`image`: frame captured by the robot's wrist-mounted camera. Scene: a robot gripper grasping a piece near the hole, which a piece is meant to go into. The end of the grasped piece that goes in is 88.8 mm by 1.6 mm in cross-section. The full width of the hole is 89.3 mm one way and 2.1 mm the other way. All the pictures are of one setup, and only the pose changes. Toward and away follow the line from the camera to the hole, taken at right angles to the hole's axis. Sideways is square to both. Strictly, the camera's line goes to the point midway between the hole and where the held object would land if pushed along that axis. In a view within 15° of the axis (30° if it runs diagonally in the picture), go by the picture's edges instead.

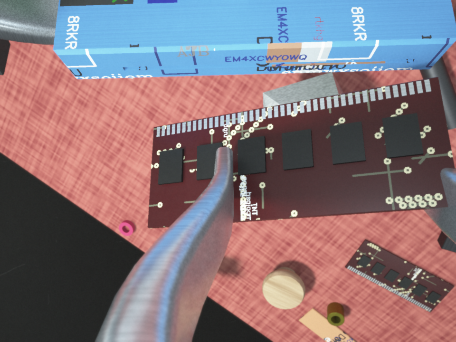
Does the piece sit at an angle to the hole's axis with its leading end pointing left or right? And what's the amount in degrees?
0.7 degrees right
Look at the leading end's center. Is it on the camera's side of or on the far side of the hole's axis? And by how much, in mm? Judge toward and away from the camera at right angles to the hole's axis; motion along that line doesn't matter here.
5 mm to the far side
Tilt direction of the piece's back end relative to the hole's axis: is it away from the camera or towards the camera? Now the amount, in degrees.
2.0 degrees towards
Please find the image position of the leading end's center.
(277, 106)
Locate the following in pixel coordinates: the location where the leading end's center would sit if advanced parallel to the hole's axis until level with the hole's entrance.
(275, 71)
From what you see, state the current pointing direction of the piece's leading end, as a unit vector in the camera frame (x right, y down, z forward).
[0.00, -0.95, 0.31]

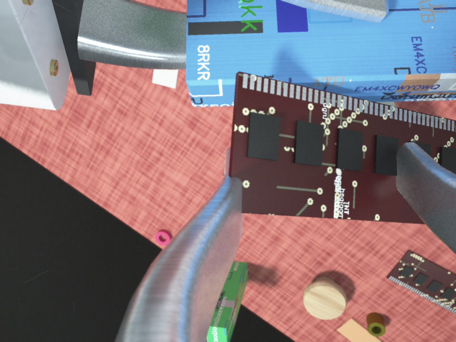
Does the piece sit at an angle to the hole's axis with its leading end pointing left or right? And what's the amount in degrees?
8.9 degrees right
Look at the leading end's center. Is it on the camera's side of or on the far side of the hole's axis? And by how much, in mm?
4 mm to the camera's side
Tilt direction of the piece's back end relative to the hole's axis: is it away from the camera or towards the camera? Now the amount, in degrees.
7.8 degrees away
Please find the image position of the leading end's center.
(370, 101)
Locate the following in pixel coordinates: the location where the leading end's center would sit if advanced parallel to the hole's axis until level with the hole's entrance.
(369, 92)
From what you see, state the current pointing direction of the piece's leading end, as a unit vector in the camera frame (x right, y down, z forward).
[0.07, -0.99, 0.09]

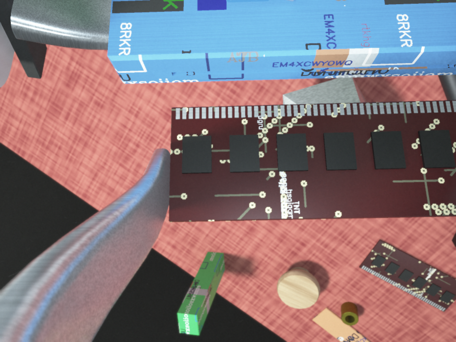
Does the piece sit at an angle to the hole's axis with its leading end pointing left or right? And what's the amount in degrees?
0.0 degrees
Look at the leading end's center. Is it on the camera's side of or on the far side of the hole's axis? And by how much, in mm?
0 mm
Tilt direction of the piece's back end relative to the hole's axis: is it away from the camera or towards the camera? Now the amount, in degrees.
0.0 degrees
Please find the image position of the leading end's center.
(315, 104)
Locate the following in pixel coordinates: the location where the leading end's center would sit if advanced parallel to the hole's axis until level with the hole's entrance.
(312, 70)
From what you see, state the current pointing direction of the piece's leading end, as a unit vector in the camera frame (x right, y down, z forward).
[-0.02, -0.96, 0.28]

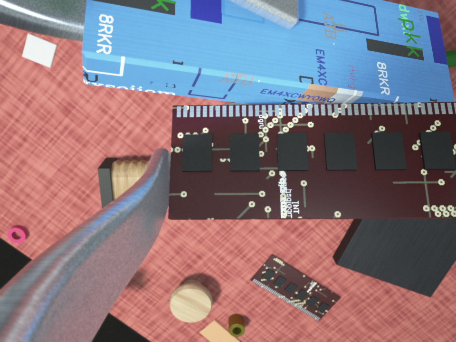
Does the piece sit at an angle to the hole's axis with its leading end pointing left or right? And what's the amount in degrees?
0.9 degrees right
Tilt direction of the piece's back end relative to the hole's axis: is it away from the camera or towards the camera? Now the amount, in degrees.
0.0 degrees
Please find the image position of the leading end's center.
(316, 104)
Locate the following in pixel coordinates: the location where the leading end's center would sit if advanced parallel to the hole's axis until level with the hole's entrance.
(316, 100)
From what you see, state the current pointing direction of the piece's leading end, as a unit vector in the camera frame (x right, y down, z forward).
[0.00, -0.96, 0.27]

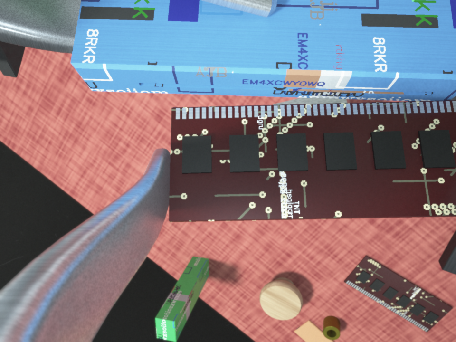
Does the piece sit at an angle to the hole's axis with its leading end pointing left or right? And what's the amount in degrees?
3.3 degrees left
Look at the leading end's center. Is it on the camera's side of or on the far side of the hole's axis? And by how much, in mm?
4 mm to the far side
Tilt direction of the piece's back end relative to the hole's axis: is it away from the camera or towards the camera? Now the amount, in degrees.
0.6 degrees away
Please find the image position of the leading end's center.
(315, 104)
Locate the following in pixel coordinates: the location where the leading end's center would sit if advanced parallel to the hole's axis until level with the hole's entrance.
(315, 93)
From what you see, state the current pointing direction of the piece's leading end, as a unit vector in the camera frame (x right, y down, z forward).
[-0.02, -0.96, 0.28]

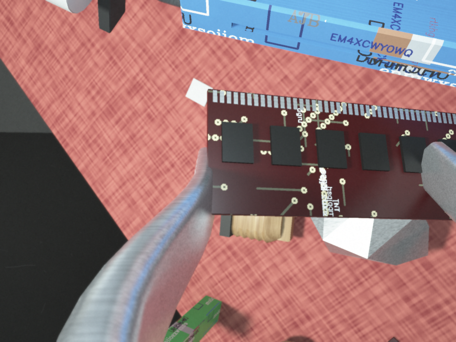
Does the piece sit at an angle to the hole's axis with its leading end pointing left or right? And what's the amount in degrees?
14.8 degrees left
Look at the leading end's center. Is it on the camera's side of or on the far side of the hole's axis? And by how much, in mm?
6 mm to the far side
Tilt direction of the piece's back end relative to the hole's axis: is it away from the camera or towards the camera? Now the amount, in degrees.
15.3 degrees away
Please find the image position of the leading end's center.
(349, 103)
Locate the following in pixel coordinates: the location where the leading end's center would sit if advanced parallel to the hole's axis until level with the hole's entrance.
(356, 67)
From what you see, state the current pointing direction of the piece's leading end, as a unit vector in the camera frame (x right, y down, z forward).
[-0.02, -0.96, 0.28]

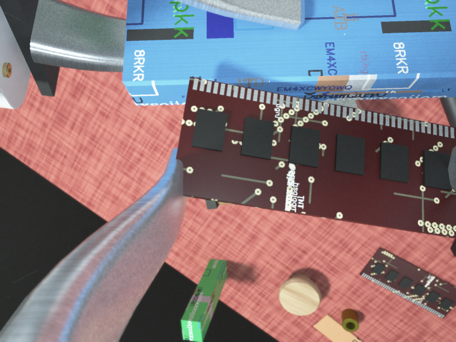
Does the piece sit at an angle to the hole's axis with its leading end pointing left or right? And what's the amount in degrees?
7.9 degrees right
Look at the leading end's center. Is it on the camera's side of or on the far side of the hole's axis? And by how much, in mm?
8 mm to the camera's side
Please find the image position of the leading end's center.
(332, 104)
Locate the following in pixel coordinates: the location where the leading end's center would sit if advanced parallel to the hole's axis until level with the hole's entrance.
(330, 80)
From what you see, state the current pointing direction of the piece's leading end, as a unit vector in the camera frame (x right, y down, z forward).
[0.13, -0.95, 0.28]

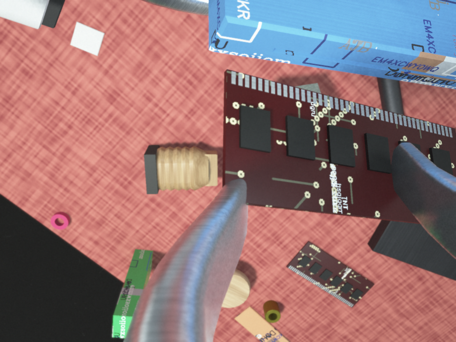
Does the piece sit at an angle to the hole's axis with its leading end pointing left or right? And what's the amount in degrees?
1.0 degrees right
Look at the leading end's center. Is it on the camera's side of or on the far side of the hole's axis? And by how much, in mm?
9 mm to the camera's side
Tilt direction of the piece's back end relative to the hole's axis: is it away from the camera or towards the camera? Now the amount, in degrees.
1.8 degrees towards
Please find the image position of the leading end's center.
(356, 103)
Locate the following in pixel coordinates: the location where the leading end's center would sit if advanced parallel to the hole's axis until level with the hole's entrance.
(351, 66)
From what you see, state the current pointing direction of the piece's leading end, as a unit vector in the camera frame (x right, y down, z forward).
[0.01, -0.96, 0.29]
